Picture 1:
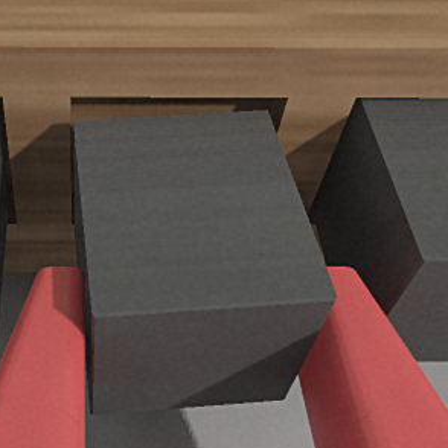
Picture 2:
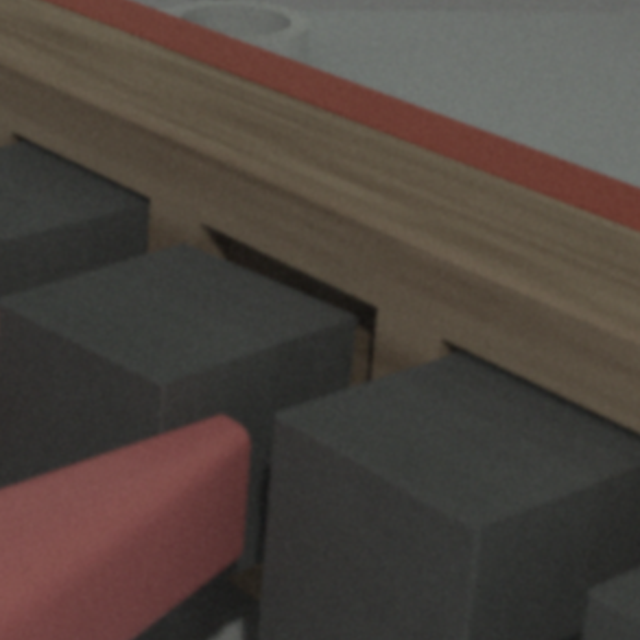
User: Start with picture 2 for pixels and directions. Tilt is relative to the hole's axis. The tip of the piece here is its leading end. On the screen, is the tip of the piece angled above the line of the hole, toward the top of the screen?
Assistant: Yes

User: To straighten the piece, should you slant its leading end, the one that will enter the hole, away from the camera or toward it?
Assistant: toward

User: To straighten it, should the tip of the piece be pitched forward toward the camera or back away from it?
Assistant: The tip should be pitched forward toward the camera.

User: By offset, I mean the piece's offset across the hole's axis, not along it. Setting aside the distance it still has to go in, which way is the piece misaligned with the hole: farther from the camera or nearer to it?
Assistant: Farther

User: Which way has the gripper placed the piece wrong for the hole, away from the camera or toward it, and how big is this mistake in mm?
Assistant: Away from the camera, 1.1 mm.
